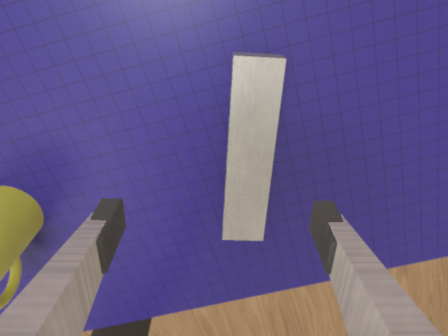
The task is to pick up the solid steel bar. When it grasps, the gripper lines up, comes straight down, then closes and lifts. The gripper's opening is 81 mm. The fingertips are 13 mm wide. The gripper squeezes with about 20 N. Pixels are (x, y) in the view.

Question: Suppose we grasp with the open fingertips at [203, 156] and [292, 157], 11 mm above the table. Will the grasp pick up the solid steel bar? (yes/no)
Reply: yes
